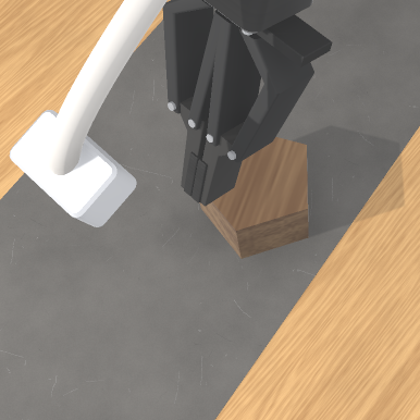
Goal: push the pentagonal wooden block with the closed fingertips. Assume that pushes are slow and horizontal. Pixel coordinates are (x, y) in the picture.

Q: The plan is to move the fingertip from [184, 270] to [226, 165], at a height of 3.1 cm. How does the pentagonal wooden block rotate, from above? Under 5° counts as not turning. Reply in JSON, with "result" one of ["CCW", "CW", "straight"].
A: {"result": "CW"}
